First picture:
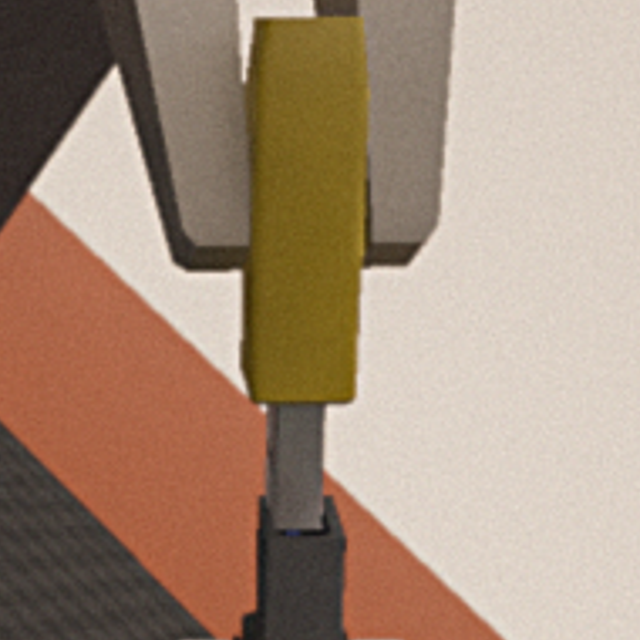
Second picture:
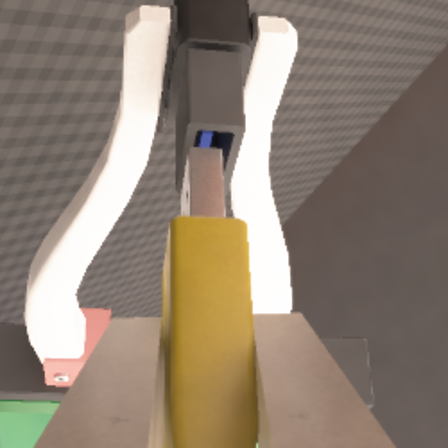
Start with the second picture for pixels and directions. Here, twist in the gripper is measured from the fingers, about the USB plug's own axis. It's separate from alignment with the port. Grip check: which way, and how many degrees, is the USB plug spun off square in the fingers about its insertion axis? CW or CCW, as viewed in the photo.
CW 8°
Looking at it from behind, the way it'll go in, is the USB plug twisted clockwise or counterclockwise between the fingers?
clockwise
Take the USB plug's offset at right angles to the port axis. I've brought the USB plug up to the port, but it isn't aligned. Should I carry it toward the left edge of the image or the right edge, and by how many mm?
The right edge, 1.2 mm
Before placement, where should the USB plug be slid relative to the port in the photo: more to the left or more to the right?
It should be slid more to the right.
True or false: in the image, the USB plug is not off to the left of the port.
False
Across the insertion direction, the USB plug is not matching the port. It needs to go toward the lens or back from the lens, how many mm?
Toward the lens, 1.6 mm.
